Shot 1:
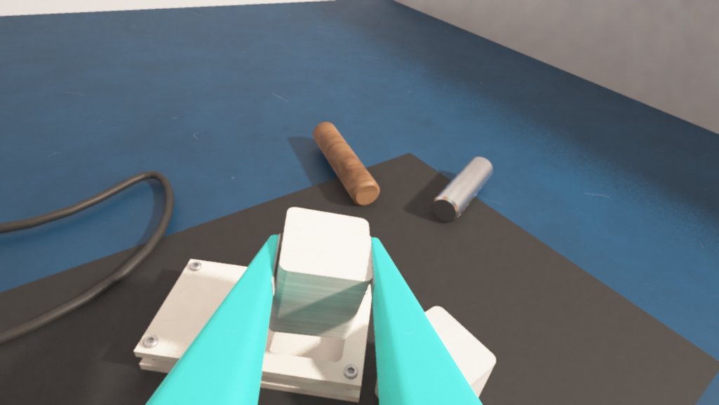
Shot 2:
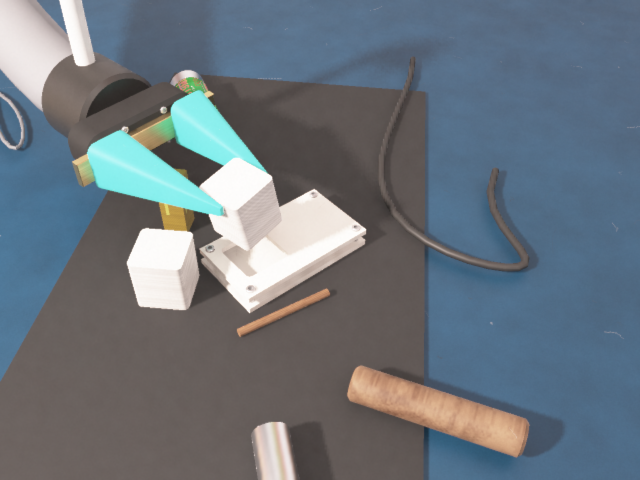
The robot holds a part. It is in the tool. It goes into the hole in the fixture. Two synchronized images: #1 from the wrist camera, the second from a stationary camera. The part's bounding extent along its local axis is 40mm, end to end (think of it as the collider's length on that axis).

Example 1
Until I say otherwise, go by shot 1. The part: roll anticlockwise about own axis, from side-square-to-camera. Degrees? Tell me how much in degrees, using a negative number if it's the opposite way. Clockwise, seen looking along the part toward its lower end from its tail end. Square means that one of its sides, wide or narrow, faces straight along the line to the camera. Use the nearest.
9.9

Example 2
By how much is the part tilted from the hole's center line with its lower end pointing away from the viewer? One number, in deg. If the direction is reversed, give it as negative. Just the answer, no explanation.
2.4

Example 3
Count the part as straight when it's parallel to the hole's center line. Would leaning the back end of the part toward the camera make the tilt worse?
Yes

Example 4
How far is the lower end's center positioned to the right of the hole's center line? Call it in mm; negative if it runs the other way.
0

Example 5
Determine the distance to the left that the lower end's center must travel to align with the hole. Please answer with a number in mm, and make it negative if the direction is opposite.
0

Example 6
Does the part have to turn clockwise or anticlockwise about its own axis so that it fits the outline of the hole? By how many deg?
8.9 degrees clockwise

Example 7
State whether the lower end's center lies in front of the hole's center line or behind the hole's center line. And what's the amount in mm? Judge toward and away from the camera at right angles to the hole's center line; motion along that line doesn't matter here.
5 mm in front

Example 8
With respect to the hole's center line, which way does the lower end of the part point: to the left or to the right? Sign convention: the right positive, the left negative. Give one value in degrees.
-9.6

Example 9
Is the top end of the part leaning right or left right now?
Right
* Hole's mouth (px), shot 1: (311, 325)
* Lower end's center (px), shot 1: (310, 301)
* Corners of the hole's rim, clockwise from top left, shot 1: (285, 293), (351, 302), (341, 363), (266, 351)
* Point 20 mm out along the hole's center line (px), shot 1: (311, 300)
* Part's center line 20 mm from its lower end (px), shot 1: (318, 273)
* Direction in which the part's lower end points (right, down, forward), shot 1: [-0.24, 0.75, 0.61]
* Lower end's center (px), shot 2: (248, 223)
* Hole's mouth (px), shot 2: (254, 252)
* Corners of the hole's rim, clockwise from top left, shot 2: (219, 249), (260, 228), (290, 254), (248, 278)
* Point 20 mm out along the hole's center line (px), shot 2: (252, 232)
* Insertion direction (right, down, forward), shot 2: [-0.01, 0.72, 0.69]
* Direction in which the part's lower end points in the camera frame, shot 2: [0.12, 0.64, 0.76]
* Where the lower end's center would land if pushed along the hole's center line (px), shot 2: (250, 249)
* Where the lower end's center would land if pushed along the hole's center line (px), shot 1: (310, 333)
